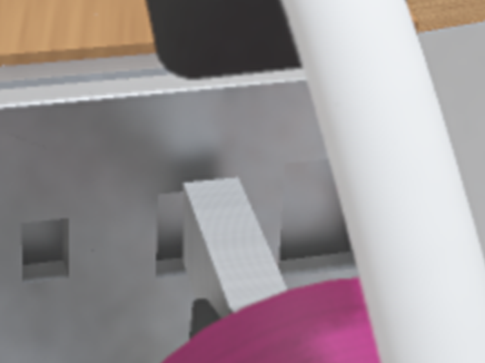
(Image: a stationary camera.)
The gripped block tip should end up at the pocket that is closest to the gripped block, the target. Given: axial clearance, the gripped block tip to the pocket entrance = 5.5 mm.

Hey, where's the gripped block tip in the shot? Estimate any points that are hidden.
(209, 218)
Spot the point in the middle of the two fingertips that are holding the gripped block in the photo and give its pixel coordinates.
(237, 300)
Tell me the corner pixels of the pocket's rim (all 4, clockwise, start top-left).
(157, 194), (221, 187), (217, 270), (155, 279)
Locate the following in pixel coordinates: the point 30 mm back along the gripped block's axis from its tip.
(241, 300)
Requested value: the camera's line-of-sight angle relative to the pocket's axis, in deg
36 degrees
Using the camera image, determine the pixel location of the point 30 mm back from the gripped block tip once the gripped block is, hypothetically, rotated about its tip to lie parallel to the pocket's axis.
(248, 308)
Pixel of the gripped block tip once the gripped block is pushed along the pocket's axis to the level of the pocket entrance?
(203, 203)
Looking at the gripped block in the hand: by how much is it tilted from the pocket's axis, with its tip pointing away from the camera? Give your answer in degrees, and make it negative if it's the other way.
4
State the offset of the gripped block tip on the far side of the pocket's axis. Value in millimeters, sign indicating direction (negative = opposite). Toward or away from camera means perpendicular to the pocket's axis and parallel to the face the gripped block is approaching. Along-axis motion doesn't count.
-5.3
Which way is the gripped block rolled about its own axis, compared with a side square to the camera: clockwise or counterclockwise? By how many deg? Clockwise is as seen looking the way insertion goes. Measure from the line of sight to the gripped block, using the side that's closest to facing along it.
Clockwise, 18 degrees
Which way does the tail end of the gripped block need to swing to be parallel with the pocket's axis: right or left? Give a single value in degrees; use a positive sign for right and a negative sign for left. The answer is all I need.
1
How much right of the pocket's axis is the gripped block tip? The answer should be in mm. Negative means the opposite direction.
5.1
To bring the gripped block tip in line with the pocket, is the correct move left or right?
Left
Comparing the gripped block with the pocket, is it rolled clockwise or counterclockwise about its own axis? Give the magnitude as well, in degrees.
Counterclockwise, 1 degree
